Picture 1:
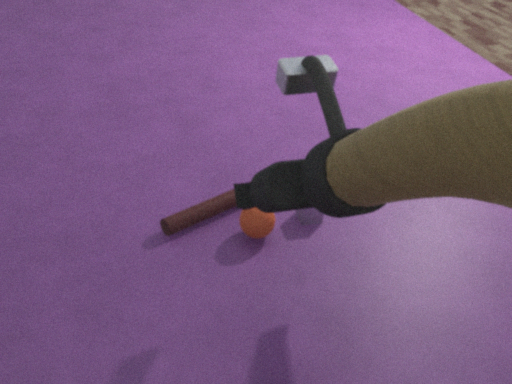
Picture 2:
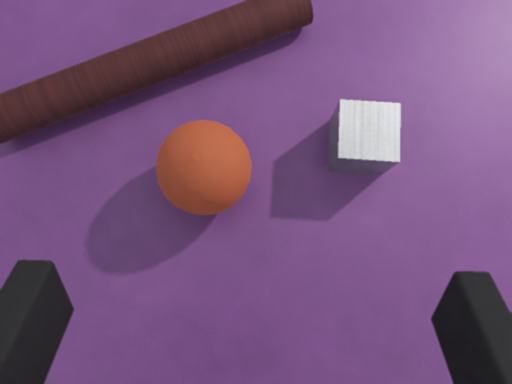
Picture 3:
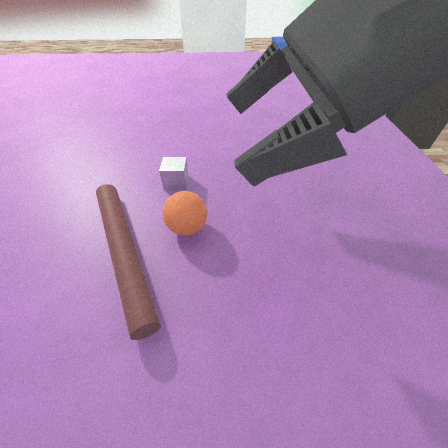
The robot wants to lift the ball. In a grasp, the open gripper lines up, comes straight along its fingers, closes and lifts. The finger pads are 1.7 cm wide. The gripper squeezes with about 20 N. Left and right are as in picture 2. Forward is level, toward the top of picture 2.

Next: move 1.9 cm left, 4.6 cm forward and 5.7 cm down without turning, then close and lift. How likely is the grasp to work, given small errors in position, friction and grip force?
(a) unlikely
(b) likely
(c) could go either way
b

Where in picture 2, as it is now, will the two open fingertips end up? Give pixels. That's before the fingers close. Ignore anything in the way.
[90, 162] and [322, 169]

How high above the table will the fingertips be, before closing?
2.6 cm

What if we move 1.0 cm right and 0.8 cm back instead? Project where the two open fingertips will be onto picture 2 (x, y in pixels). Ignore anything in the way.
[103, 319] and [483, 329]
